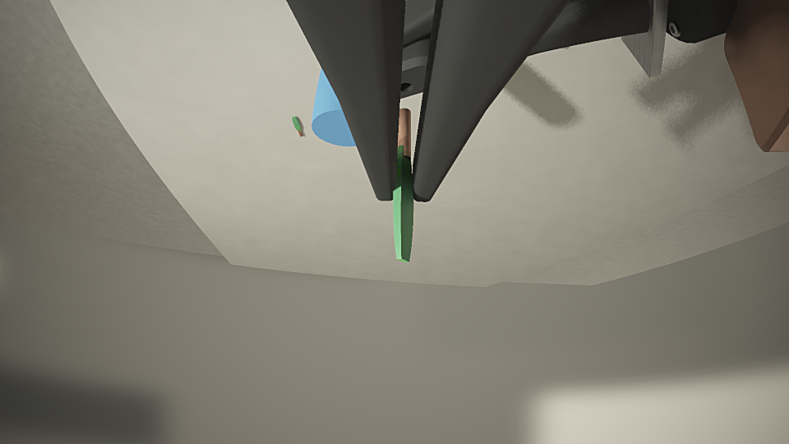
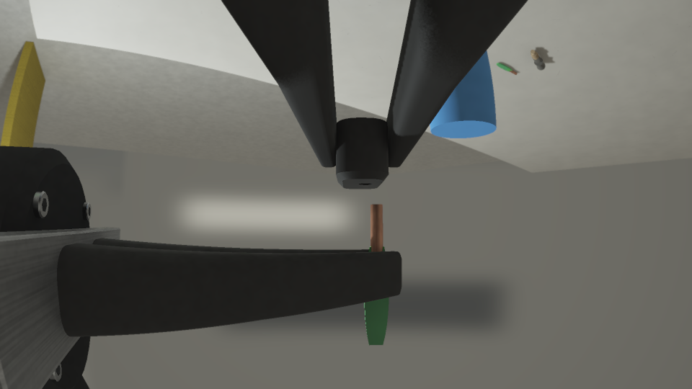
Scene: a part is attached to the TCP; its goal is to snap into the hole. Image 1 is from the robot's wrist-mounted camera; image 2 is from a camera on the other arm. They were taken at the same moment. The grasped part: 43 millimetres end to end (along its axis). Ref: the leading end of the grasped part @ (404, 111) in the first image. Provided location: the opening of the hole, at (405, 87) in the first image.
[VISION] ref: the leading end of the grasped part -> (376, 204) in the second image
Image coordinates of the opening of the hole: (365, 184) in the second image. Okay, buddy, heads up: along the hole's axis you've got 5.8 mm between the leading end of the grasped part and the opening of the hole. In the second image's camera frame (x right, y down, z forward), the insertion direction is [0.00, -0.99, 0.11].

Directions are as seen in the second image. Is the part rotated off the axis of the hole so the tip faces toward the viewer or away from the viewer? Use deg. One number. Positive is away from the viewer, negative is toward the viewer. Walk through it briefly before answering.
If it were straight, the part would be seen about 86° from end-on
It's seen about 86° from end-on
Its back end leans 86 - 86 = 0°
=> 0

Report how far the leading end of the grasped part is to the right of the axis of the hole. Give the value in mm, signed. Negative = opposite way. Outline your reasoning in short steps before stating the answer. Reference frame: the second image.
Tip at (376, 204), hole at (365, 184)
Gap along the axis ≈ 5.8 mm
Pushed straight in, it lands at (376, 185)
Its miss has a component of 10.6 px to the right
Scale that way ≈ 3.4 px/mm
Offset = 10.6 / 3.4 = 3.1 mm
=> 3.1

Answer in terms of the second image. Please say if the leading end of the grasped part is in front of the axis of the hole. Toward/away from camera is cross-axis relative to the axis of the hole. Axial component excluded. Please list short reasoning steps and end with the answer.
The second image: tip at (376, 204), hole at (365, 184)
The first image: tip at (404, 111), hole at (405, 87)
Let g be the gap along the axis, d the offset away from the second image's camera, and s the offset to the right in the second image
s ≈ 3.1 mm
In the second image it looks 6.1 mm out along the axis: 0.99 g + 0.13 d = 6.1
In the first image it looks -0.4 mm across the axis (right is positive): -0.86 d + 0.51 s = -0.4
Solving: g = 5.9 mm, d = 2.3 mm
=> No
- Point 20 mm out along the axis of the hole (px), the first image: (405, 147)
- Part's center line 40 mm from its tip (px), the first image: (403, 249)
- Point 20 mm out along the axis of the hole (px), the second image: (366, 253)
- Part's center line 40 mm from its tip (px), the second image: (376, 335)
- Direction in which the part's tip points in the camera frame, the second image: [0.00, -0.99, 0.11]
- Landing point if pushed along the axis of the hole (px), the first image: (404, 95)
